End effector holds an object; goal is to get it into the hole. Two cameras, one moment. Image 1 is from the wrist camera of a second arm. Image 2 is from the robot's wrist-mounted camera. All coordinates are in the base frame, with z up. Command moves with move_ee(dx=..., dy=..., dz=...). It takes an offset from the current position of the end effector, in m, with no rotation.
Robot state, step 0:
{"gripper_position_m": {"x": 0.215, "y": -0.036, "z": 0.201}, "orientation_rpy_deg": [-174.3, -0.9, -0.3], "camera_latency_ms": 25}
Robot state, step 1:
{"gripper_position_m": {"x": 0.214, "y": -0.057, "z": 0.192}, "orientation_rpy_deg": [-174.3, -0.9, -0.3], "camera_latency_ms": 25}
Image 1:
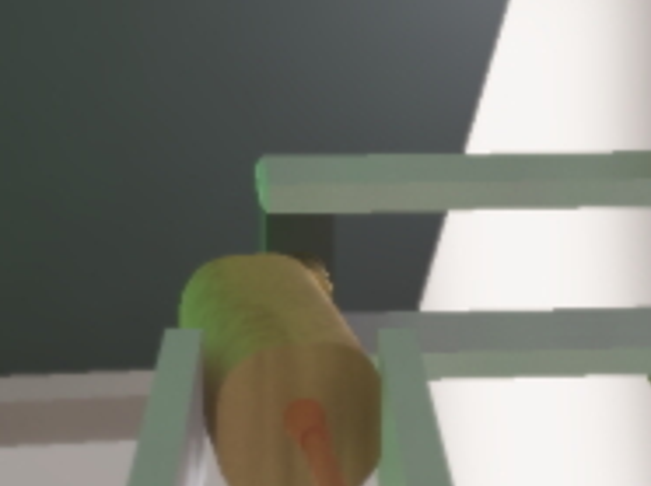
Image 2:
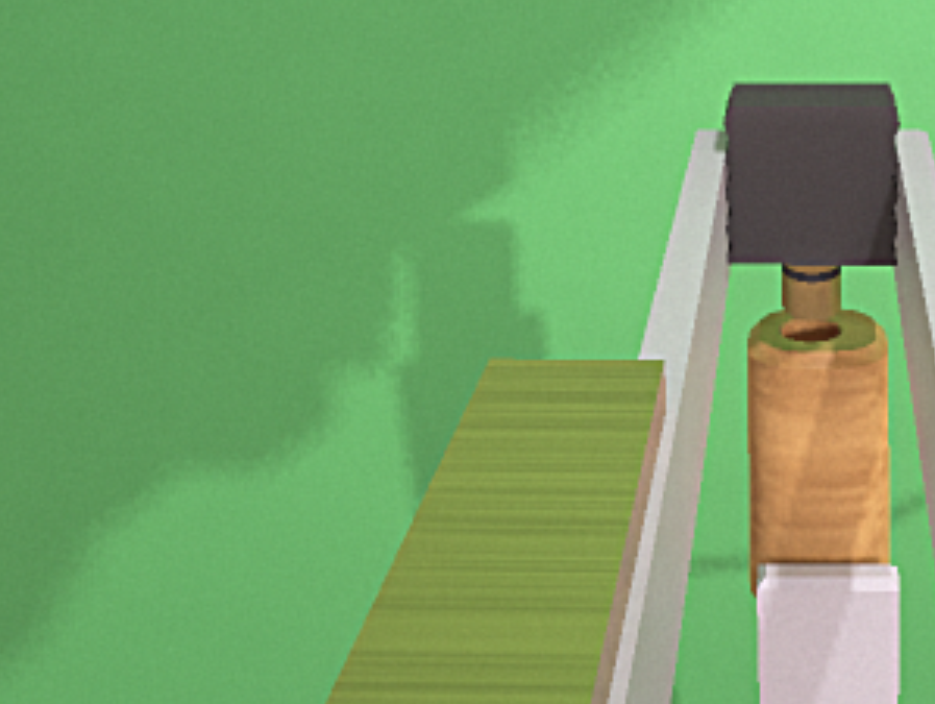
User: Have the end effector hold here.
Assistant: move_ee(dx=0.000, dy=0.000, dz=0.000)

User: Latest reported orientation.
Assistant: [-174.3, -0.9, -0.3]
